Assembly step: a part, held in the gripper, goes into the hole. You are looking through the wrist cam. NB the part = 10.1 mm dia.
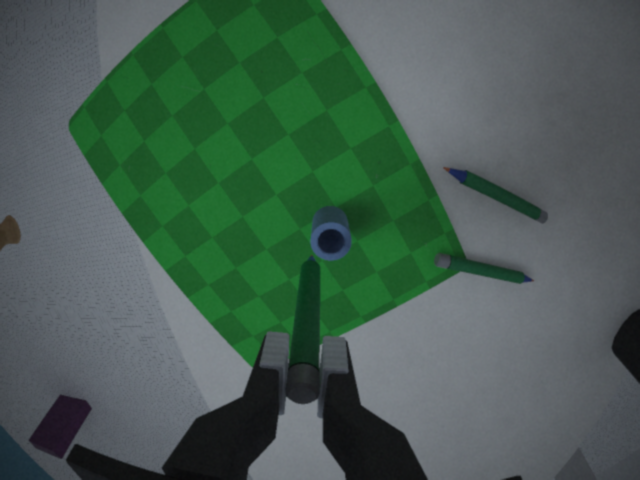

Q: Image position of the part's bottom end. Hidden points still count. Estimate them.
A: (311, 255)
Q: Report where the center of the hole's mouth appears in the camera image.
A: (331, 241)
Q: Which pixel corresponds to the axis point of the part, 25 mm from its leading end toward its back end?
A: (310, 277)
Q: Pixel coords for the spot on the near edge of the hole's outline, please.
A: (331, 229)
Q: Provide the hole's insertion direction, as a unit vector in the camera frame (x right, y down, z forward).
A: [0.01, -0.38, 0.93]
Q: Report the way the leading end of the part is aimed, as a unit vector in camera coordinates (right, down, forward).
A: [0.01, -0.38, 0.92]
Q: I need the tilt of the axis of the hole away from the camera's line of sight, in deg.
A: 22.6
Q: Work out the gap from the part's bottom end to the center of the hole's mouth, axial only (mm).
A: 8.4
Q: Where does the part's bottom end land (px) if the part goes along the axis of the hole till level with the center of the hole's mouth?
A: (312, 249)
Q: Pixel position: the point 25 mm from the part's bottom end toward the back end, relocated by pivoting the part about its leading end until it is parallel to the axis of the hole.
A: (309, 277)
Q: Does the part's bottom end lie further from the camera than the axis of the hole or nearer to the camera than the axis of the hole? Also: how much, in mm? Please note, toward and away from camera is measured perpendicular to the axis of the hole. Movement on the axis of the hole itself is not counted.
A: 4.8 mm further
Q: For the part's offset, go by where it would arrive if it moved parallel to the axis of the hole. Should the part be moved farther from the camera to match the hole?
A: No
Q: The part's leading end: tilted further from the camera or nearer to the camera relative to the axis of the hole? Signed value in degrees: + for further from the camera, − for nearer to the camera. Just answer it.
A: -0.1
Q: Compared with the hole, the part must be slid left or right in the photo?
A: Right
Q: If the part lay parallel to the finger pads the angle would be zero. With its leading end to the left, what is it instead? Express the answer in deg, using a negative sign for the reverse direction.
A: 0.2
